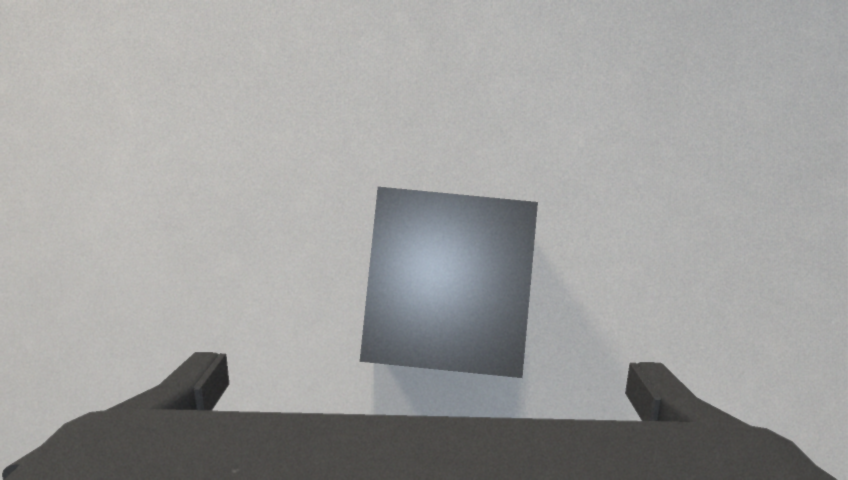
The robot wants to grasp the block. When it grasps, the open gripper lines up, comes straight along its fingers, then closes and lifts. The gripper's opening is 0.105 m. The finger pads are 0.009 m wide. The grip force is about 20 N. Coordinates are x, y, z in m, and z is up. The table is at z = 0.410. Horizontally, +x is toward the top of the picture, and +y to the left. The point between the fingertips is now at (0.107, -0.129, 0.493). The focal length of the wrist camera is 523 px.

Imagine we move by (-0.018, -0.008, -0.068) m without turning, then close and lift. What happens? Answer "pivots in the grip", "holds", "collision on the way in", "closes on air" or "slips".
closes on air
